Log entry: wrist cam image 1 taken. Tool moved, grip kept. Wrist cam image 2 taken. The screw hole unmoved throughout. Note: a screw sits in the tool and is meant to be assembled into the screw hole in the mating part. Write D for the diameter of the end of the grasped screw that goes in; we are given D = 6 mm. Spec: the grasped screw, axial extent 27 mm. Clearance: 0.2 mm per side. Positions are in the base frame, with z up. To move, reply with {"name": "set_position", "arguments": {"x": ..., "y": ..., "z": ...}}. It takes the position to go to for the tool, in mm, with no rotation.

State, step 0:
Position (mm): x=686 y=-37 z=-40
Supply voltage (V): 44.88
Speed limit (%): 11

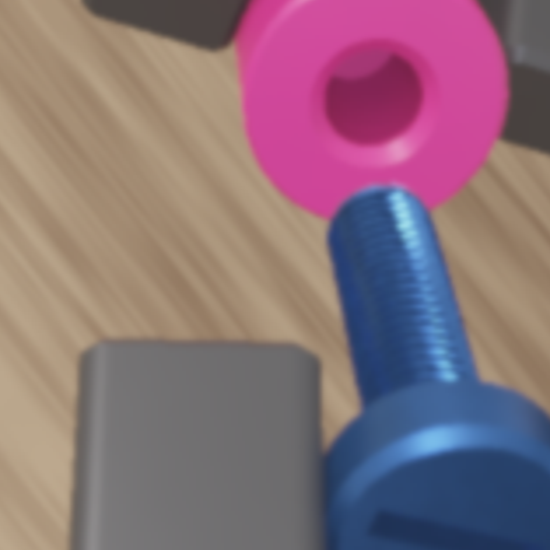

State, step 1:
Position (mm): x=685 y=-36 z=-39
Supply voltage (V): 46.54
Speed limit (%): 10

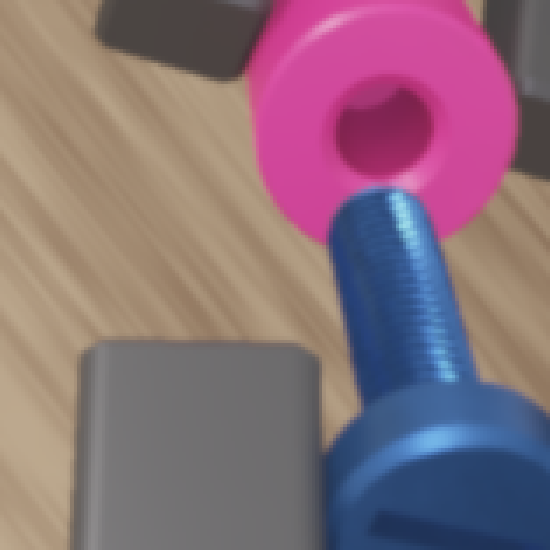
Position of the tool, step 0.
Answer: x=686 y=-37 z=-40
